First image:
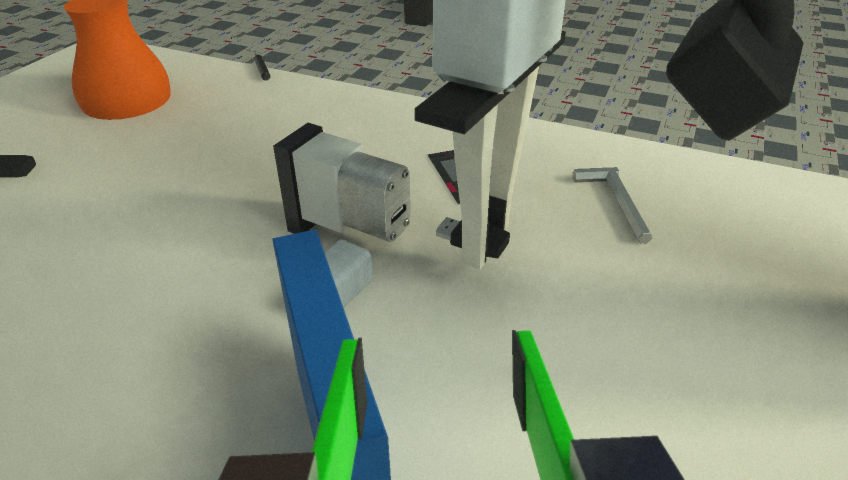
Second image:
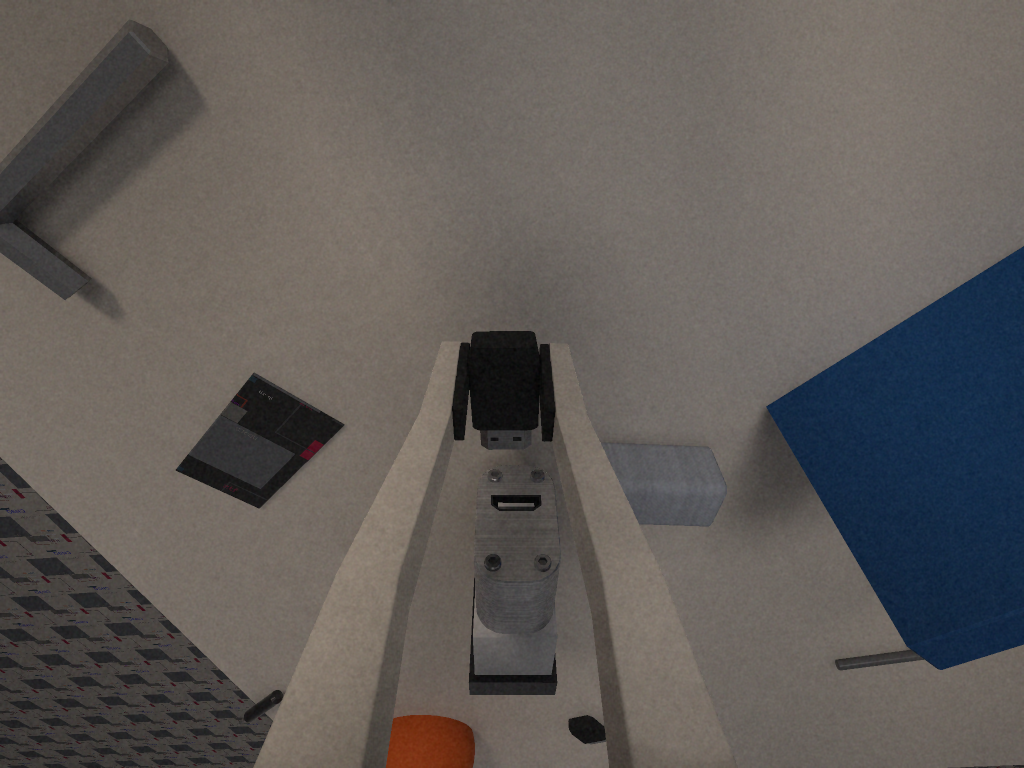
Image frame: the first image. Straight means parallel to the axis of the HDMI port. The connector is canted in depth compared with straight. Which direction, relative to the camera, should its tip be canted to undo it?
Away from the camera
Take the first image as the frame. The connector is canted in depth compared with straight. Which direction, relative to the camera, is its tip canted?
Toward the camera
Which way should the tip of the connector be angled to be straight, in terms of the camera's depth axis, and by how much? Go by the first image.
Away from the camera, 2°
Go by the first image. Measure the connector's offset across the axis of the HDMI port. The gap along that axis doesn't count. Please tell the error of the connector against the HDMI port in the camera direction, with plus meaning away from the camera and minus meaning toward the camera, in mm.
+3.4 mm
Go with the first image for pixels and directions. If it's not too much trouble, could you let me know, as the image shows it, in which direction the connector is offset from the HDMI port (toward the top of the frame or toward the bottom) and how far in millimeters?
Toward the top of the frame, 1.3 mm
